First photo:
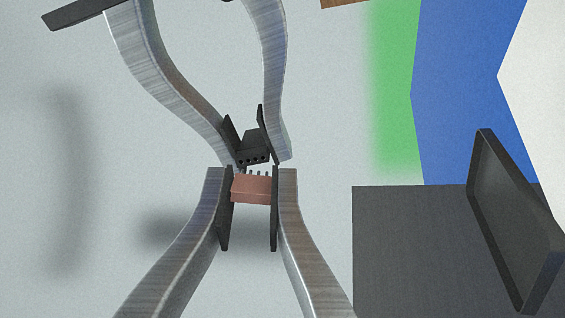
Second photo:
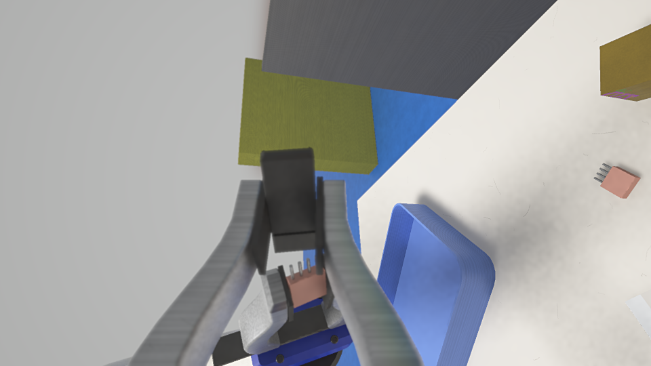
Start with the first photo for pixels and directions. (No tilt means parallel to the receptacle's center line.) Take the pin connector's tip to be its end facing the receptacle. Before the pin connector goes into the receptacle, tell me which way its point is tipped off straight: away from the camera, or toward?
Away
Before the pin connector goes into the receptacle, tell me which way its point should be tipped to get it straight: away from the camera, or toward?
Toward
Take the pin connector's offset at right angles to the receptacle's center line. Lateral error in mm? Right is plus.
2.5 mm
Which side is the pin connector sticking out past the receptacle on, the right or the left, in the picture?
right
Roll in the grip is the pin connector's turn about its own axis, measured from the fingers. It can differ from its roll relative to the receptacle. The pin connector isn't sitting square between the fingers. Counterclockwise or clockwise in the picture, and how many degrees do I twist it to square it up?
Counterclockwise, 6°
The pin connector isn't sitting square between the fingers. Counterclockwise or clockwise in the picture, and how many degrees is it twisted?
Clockwise, 6°
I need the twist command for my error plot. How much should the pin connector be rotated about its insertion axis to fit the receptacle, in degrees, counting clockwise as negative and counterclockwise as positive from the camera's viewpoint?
19°
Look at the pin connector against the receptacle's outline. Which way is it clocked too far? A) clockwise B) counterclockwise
A
